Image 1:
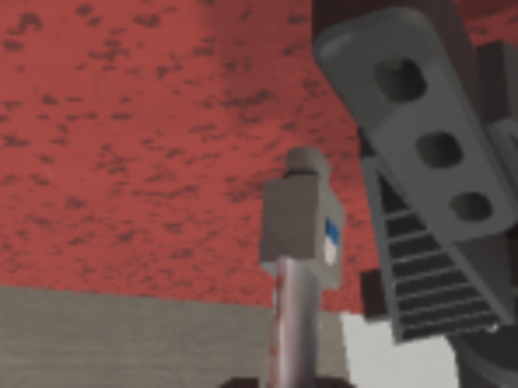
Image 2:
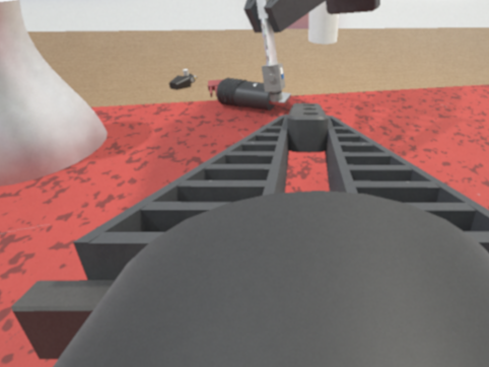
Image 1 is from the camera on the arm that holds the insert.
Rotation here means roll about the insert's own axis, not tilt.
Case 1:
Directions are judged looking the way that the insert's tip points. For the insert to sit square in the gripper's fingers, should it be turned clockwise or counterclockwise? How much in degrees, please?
clockwise, 21.9 deg

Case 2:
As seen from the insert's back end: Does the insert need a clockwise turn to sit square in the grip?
yes

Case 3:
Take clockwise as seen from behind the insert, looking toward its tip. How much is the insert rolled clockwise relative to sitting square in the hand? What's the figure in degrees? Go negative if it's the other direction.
-21.9
